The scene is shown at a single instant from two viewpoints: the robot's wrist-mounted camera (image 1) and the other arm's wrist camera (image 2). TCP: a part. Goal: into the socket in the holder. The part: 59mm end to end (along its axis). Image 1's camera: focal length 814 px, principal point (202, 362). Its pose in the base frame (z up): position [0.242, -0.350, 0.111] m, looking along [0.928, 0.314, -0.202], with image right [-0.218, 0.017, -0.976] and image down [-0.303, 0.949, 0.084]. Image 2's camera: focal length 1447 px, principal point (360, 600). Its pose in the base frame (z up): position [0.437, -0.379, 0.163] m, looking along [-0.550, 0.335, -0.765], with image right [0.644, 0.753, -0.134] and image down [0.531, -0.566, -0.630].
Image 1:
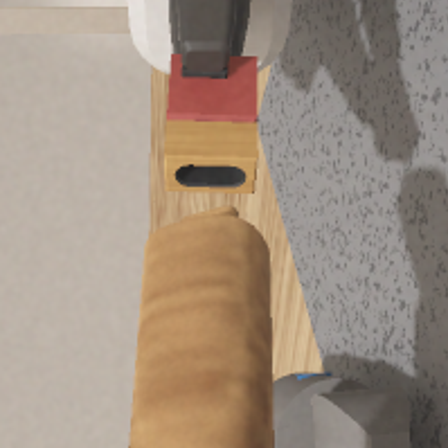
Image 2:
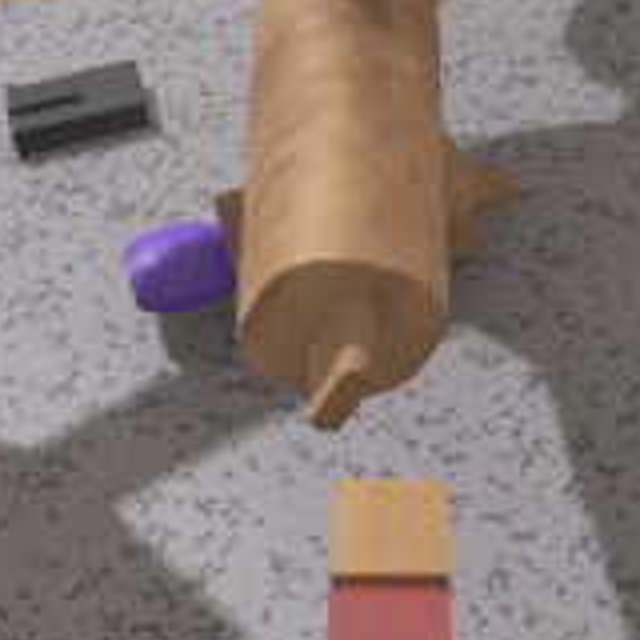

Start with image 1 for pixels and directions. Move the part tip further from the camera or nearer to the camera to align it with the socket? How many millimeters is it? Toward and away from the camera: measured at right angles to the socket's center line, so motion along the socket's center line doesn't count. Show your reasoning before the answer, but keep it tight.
Image 1: tip at (208, 217), socket at (210, 176)
Image 2: tip at (341, 402), socket at (389, 529)
Let g be the gap along the axis, d the offset away from image 1's camera, and s the offset to the right in image 1
s ≈ -0.1 mm
In image 1 it looks 6.0 mm out along the axis: 0.73 g + 0.68 d = 6.0
In image 2 it looks -4.0 mm across the axis (right is positive): 1.0 d = -4.0
Solving: g = 11.9 mm, d = -4.0 mm
Answer: further, 4.0 mm
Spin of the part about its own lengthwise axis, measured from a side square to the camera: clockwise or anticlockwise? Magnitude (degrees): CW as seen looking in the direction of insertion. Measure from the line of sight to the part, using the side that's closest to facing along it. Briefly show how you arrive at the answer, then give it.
Across its tip, its midline runs from (181, 224) to (236, 209)
Square to the camera, that would run from (178, 216) to (238, 217)
So it's rolled about 25° anticlockwise
Answer: anticlockwise, 25°
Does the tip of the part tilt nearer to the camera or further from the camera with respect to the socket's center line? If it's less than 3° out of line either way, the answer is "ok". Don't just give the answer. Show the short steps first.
If it were straight, the part would be seen about 50° from end-on
It's seen about 49° from end-on
Its rear end leans 50 - 49 = 1° nearer to the camera, so its tip points further from the camera
Answer: ok
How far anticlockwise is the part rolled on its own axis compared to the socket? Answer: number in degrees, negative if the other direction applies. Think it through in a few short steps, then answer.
Across its tip, its midline runs from (181, 224) to (236, 209)
Matched to the socket, that would run from (178, 216) to (238, 217)
So it's rolled about 25° anticlockwise
Answer: 25
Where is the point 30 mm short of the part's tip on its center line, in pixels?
(203, 391)
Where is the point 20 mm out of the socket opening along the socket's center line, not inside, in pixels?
(207, 276)
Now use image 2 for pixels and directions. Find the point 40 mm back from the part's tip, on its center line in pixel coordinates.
(345, 54)
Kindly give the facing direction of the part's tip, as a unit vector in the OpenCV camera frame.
[0.00, 0.88, -0.47]
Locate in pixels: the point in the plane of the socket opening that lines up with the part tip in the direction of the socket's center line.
(338, 528)
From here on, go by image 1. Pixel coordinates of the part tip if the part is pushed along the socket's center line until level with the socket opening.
(210, 159)
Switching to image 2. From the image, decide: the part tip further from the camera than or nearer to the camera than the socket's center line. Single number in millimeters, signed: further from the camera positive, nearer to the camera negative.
0.0
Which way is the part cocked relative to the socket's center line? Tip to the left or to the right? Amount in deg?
right, 1°
